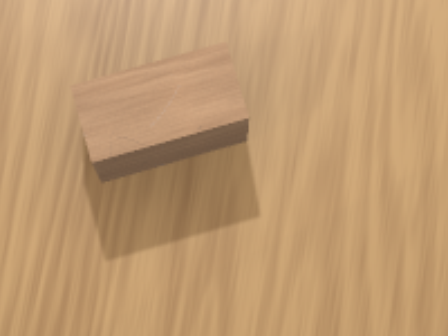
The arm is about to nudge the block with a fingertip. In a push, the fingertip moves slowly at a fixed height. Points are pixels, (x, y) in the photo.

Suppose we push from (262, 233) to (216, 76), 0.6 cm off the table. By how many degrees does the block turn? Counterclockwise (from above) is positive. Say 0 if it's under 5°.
52

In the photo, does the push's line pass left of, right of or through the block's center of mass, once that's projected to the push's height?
Right of it

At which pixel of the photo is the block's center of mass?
(161, 114)

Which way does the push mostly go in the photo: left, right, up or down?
up
